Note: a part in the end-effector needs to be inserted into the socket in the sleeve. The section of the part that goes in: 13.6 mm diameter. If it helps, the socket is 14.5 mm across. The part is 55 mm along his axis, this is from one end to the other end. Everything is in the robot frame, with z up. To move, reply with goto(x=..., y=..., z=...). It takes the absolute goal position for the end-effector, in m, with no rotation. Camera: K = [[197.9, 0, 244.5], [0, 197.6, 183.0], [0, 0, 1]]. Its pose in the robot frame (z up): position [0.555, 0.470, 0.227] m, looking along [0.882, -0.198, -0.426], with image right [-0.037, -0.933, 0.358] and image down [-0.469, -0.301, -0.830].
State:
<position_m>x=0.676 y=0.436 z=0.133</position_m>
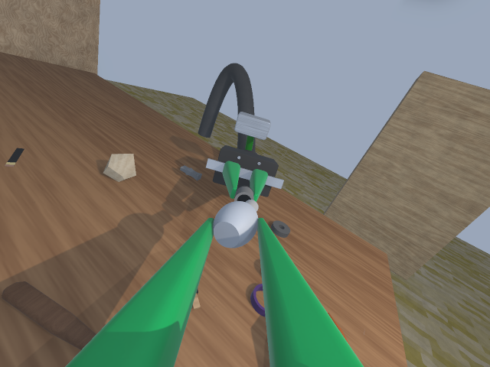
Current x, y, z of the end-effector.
x=0.676 y=0.436 z=0.133

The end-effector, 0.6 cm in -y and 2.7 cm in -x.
goto(x=0.649, y=0.430, z=0.133)
